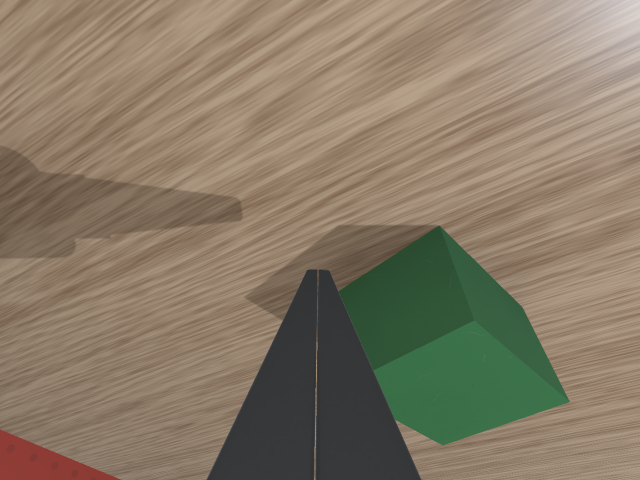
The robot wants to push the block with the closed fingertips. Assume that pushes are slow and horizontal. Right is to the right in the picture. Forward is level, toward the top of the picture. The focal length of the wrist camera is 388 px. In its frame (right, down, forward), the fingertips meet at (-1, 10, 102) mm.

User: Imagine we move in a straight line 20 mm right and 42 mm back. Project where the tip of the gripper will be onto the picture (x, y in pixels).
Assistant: (378, 367)

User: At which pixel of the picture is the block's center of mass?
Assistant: (441, 342)

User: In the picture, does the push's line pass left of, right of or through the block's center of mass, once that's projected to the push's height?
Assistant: Left of it

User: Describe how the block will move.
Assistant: It slides, and turns counterclockwise by about 20° (seen from above).

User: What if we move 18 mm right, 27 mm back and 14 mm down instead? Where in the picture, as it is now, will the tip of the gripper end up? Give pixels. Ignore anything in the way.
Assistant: (373, 304)
